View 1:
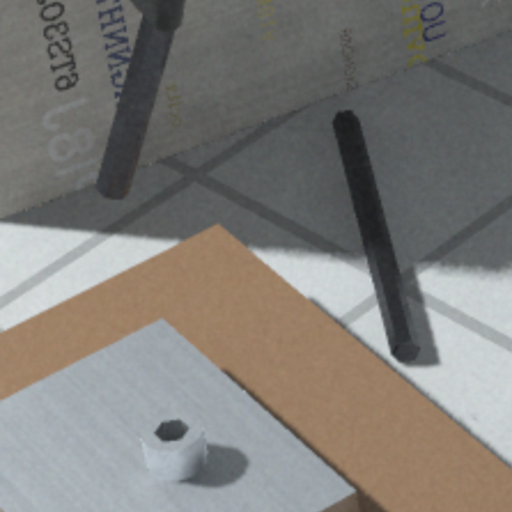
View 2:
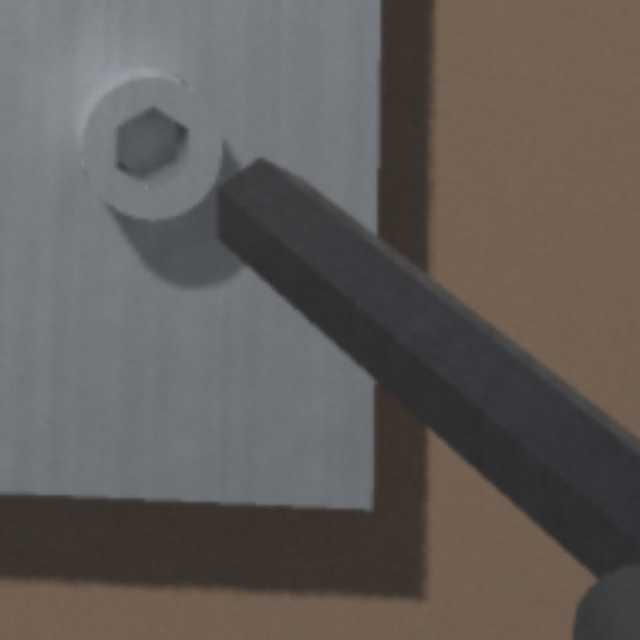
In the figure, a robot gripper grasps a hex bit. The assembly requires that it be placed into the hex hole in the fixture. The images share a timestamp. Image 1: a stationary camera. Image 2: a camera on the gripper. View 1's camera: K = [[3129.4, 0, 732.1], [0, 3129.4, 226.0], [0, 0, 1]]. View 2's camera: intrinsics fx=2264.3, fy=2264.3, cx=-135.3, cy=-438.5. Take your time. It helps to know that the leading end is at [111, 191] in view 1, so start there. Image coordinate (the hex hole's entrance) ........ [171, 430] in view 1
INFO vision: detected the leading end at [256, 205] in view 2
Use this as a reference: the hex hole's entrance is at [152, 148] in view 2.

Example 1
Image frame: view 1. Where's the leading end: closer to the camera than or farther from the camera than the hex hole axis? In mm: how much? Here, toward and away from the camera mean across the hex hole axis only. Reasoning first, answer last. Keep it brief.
Leading end at [111, 191], hex hole at [171, 430]
Gap along the axis ≈ 45.6 mm
Pushed straight in, it lands at [157, 420]
Its miss has a component of 13.2 px farther from the camera
Scale that way ≈ 4.15 px/mm
Offset = 13.2 / 4.15 = 3.2 mm
Final answer: farther, 3.2 mm
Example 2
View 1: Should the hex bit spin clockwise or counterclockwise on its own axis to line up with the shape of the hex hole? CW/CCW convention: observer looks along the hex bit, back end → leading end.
clockwise
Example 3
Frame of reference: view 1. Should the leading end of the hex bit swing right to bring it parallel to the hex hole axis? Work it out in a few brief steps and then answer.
Leading end at [111, 191]
20 mm back along its center line: [141, 84]
If it were straight, that would be at [89, 81]
The difference has a component of 50.4 px right
At about 7.03 px/mm, that's 50.4 / 7.03 = 7.2 mm
Its back end leans asin(7.2 / 20) = 21° that way, so its leading end points left
Final answer: yes
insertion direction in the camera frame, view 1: [0.04, 0.78, 0.62]
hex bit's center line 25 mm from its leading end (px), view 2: [547, 447]
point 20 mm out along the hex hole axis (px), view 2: [191, 196]
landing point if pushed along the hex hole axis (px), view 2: [149, 94]
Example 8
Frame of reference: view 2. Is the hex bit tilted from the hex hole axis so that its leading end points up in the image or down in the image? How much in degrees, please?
up, 12°
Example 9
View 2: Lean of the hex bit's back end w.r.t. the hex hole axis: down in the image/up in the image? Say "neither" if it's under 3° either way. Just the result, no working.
down
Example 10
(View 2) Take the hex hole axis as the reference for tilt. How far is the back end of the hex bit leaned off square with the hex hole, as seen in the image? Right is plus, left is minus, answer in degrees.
17°
